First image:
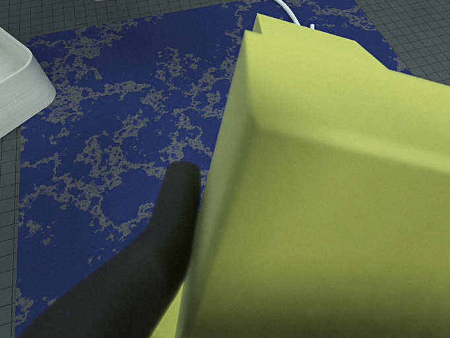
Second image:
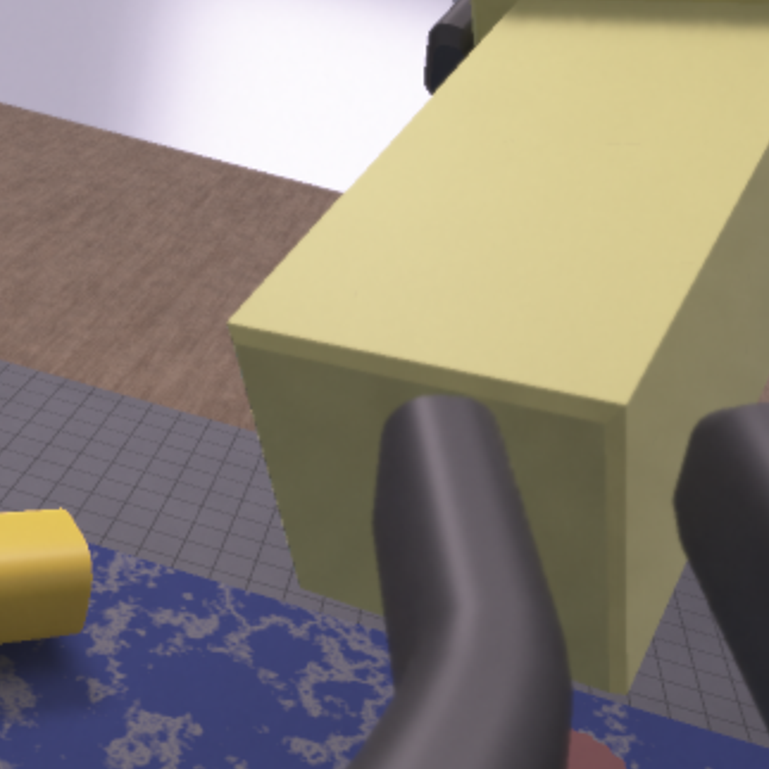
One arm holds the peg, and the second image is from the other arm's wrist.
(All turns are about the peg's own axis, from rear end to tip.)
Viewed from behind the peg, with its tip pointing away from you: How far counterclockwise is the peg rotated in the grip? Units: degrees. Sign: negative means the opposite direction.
-13
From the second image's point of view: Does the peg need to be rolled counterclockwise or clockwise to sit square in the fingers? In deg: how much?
clockwise, 13°
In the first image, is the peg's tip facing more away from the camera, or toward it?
away
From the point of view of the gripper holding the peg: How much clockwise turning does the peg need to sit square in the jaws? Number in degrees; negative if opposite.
-13
